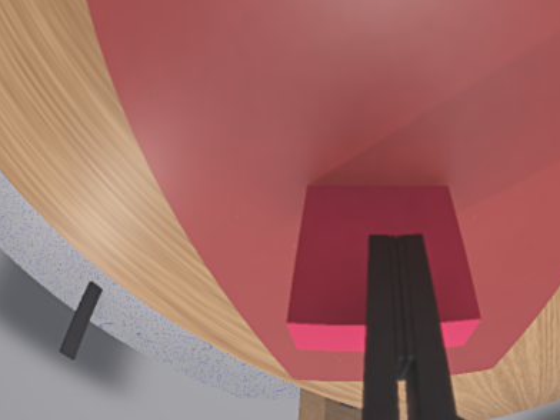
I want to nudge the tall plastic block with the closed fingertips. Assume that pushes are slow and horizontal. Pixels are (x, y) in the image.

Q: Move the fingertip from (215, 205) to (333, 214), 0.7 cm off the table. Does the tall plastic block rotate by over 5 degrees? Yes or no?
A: No
